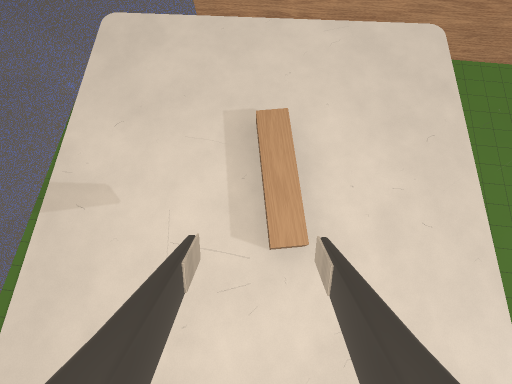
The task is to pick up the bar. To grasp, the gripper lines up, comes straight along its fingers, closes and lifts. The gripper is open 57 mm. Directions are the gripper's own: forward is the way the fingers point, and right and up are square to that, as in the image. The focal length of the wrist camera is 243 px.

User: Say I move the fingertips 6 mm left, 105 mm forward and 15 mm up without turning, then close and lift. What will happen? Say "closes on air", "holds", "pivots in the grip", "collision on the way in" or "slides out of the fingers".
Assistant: collision on the way in
